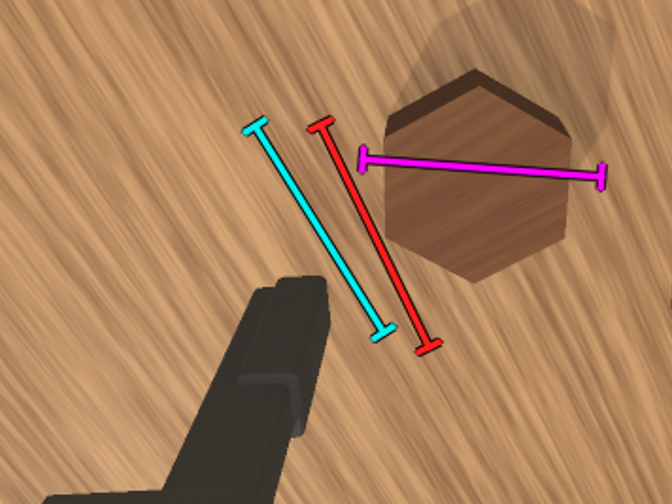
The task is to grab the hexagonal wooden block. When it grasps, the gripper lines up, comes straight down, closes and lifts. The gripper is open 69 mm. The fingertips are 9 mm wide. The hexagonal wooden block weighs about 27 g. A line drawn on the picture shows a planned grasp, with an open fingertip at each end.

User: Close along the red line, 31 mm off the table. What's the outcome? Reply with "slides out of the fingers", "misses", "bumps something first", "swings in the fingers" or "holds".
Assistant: misses
